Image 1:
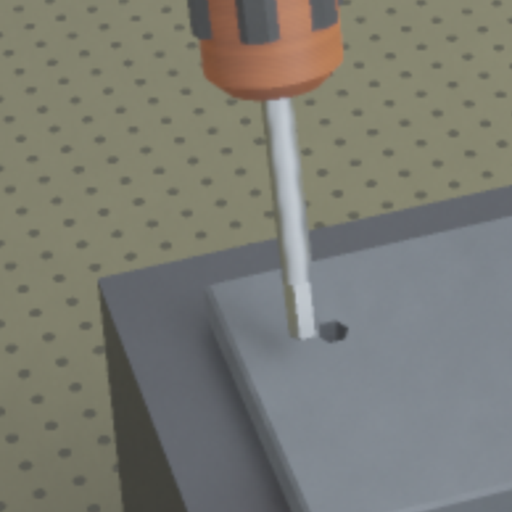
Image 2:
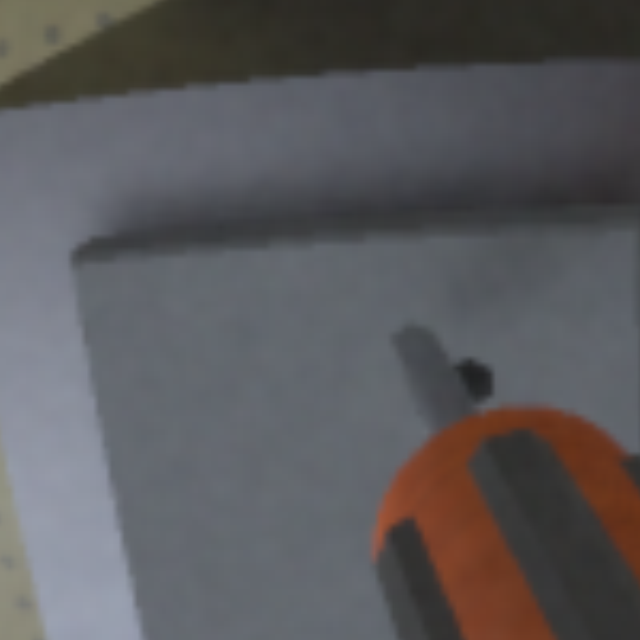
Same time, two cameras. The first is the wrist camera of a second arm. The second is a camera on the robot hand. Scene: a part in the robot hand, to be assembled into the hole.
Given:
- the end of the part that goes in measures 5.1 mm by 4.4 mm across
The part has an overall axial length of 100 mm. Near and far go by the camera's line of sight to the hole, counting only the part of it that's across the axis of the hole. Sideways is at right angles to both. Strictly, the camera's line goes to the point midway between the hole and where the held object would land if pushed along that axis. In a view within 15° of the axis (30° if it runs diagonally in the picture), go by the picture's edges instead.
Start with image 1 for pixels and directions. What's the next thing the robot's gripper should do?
Swing the part's rear end 5 degrees right and 17 degrees towards the camera, pivoting on its tip. Move the part 4.7 mm right and 6.5 mm away from the camera. Then slide it straight in.
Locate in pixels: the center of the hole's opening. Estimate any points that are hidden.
[332, 331]
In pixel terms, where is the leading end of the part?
[304, 334]
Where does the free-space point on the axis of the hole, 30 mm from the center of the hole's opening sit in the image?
[332, 190]
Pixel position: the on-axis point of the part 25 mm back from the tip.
[287, 190]
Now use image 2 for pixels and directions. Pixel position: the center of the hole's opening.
[469, 382]
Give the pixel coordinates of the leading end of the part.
[412, 345]
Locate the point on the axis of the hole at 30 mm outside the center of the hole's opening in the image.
[430, 507]
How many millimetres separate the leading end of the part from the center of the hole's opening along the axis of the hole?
5.5 mm
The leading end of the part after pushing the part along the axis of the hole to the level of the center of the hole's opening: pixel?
[420, 326]
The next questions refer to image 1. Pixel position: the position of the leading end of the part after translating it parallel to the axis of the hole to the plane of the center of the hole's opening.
[304, 358]
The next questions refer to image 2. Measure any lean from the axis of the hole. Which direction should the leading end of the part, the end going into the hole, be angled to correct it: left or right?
right
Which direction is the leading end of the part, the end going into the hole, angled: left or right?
left
